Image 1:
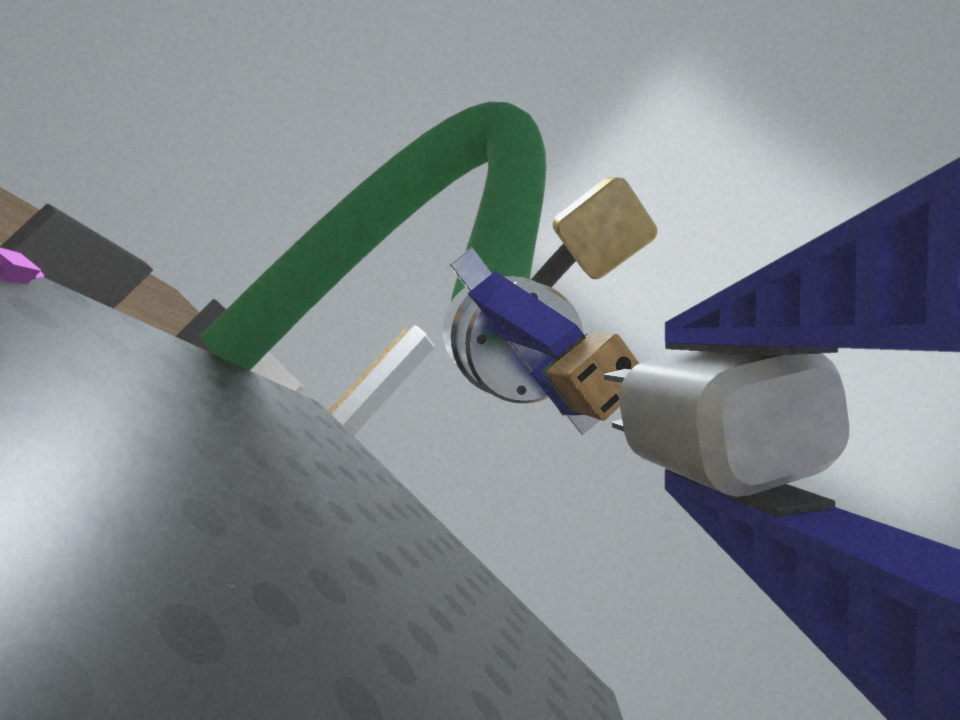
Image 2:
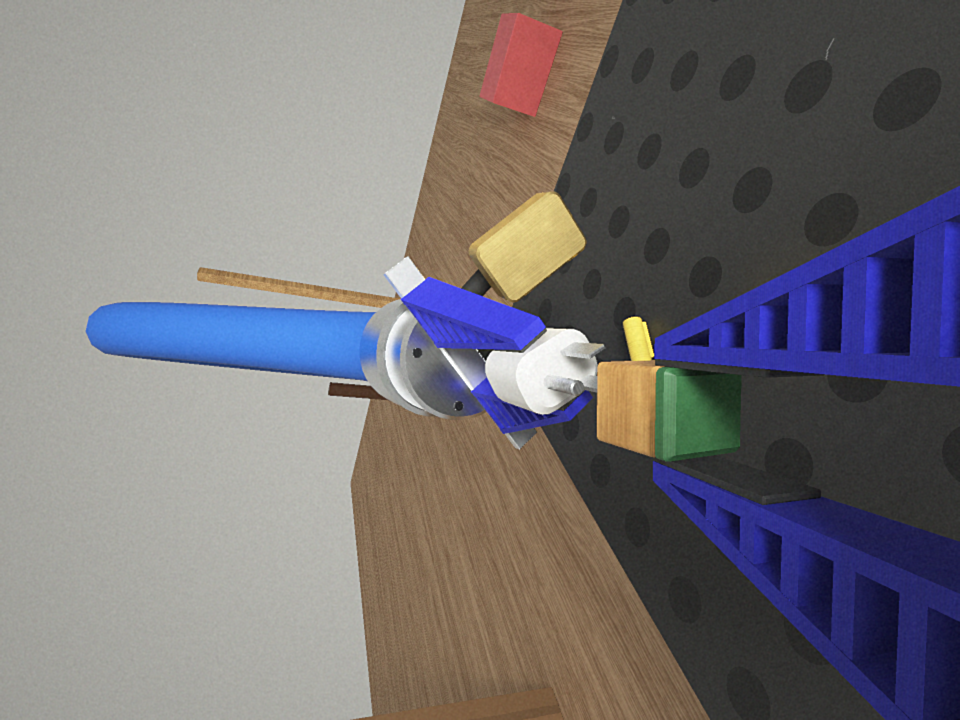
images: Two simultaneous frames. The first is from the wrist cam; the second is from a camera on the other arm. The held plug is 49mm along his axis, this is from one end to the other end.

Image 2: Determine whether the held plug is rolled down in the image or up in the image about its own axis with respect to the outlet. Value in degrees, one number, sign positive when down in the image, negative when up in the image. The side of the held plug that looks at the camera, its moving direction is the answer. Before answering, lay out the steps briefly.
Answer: Across its tip, its midline runs from x=584, y=357 to x=601, y=398
Matched to the outlet, that would run from x=593, y=354 to x=592, y=401
So it's rolled about 28° down in the image
Answer: +28

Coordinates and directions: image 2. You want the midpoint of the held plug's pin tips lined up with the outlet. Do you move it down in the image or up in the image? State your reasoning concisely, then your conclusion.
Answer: Tip at x=593, y=378, outlet at x=631, y=399
Gap along the axis ≈ 25.3 mm
Pushed straight in, it lands at x=652, y=386
Its miss has a component of 15.6 px up in the image
Scale that way ≈ 3.94 px/mm
Offset = 15.6 / 3.94 = 4.0 mm
Answer: Down

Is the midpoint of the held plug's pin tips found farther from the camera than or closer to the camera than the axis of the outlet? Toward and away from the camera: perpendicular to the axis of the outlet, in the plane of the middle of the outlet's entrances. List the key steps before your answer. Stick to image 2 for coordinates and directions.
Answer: Image 2: tip at x=593, y=378, outlet at x=631, y=399
Image 1: tip at x=635, y=393, outlet at x=610, y=377
Let g be the gap along the axis, d the offset away from image 2's camera, and s the offset downward in image 2
s ≈ -4.0 mm
In image 2 it looks 12.0 mm out along the axis: 0.65 g - 0.76 d - 0.02 s = 12.0
In image 1 it looks 3.2 mm across the axis (down is positive): 0.86 d + 0.51 s = 3.2
Solving: g = 25.5 mm, d = 6.1 mm
Answer: Farther
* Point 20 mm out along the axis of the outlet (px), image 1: x=647, y=383
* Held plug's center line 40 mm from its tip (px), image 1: x=749, y=417
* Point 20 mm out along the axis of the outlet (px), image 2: x=584, y=390
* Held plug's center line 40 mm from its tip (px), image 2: x=530, y=366
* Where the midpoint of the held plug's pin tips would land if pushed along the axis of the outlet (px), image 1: x=590, y=384
